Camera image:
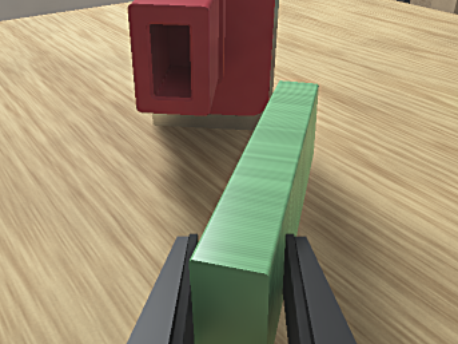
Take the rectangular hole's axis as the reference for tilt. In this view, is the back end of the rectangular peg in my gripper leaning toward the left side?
Yes
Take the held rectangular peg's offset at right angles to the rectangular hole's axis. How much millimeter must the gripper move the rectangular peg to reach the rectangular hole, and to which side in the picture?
45.3 mm to the left
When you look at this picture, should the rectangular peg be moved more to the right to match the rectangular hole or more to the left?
left
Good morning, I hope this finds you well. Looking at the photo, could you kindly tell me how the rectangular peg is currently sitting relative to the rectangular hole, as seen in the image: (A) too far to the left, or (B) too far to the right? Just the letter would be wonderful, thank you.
B
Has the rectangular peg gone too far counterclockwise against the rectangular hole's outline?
Yes
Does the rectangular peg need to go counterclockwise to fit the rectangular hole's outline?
No
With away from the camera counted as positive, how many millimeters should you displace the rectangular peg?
-8.6 mm
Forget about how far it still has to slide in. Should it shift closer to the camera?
Yes
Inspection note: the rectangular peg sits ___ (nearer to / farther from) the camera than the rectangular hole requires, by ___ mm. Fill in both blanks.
Farther from, 8.6 mm
